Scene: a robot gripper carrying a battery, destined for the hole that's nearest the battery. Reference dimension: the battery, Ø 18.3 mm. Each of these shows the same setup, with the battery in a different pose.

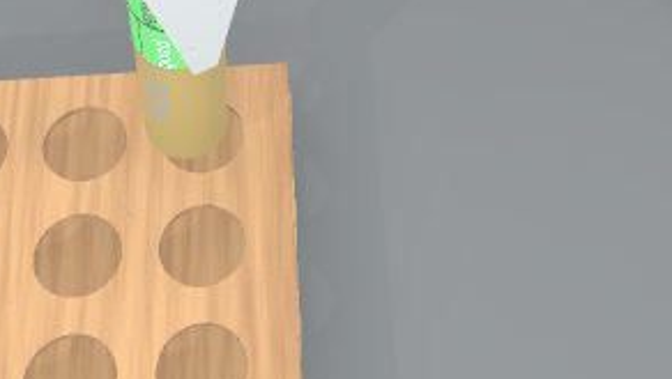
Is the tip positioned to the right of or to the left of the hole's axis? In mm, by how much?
Left, 3 mm
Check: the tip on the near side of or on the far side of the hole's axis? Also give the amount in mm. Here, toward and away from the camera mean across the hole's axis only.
Near side, 1 mm
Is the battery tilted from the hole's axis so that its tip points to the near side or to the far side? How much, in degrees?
Near side, 1 degree

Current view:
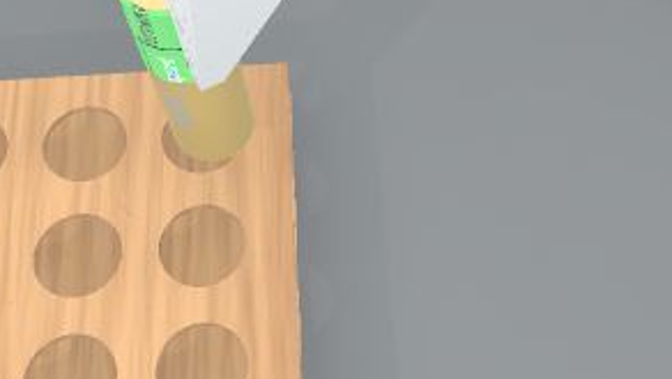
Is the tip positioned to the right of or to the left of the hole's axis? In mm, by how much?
Right, 3 mm
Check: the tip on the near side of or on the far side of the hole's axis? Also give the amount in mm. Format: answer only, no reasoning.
Near side, 3 mm
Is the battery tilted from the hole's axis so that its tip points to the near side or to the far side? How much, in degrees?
0 degrees
